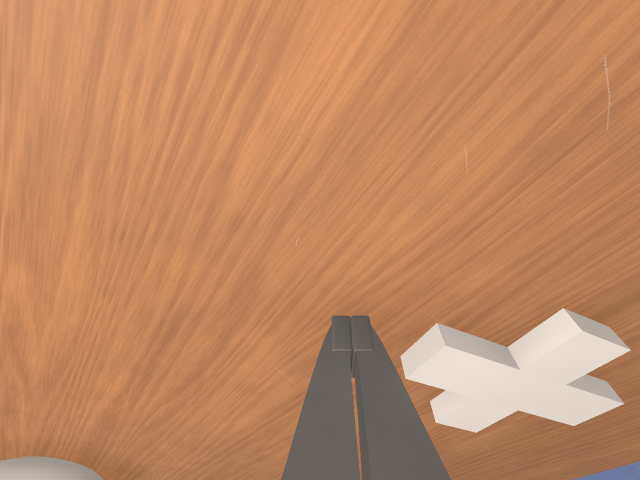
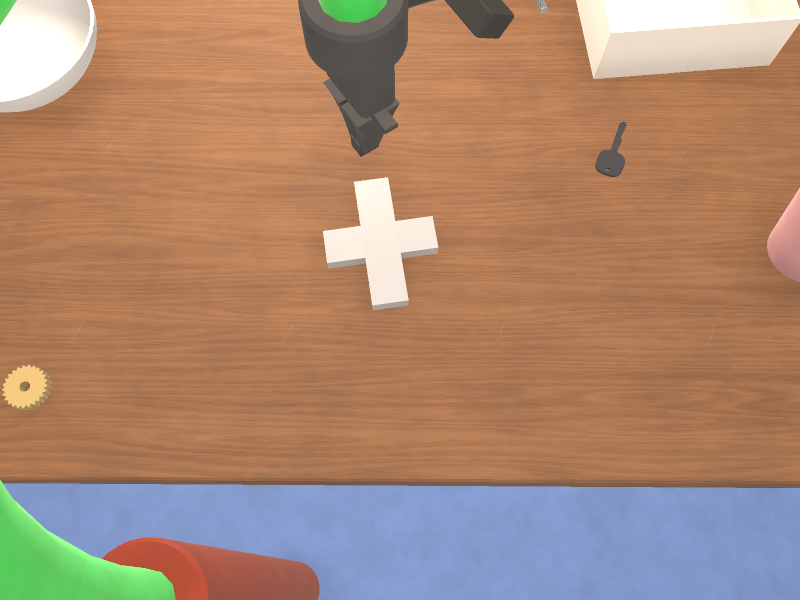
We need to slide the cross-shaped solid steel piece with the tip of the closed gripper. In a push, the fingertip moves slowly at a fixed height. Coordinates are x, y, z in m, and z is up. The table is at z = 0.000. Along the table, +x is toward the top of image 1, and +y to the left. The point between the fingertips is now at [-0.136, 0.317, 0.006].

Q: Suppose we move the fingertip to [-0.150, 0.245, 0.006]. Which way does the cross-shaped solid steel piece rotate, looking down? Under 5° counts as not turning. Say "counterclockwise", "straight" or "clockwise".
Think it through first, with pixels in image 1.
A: The push goes from [349, 329] to [503, 351].
In image 1, it goes mostly right.
The center of mass is at [513, 380].
The push's line passes above the center of mass.
Pushing right, above the center of mass, turns it clockwise.
Answer: clockwise

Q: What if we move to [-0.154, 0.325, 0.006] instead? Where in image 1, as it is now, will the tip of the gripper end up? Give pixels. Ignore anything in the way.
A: [329, 353]

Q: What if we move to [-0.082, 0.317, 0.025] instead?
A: [365, 263]

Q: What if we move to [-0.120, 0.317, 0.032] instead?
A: [357, 362]

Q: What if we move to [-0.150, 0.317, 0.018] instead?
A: [349, 372]
